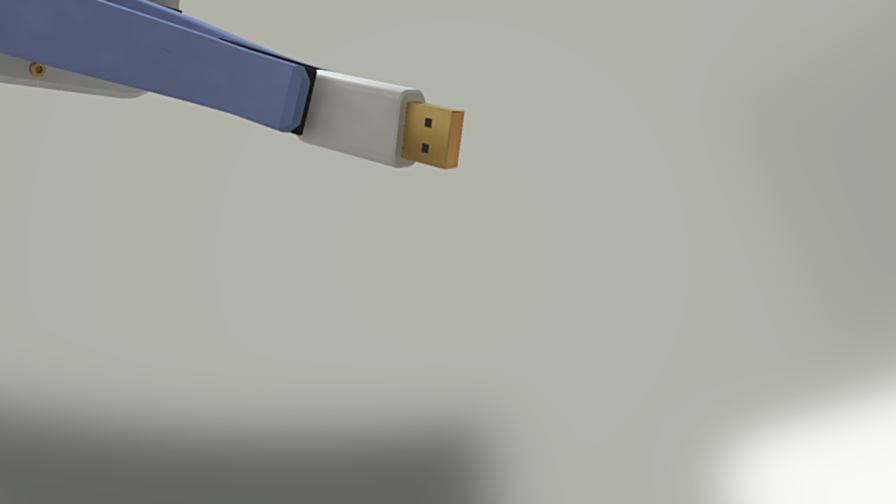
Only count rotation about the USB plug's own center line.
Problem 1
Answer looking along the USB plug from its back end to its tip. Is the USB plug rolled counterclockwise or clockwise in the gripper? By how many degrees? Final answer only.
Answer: 7.3 deg clockwise
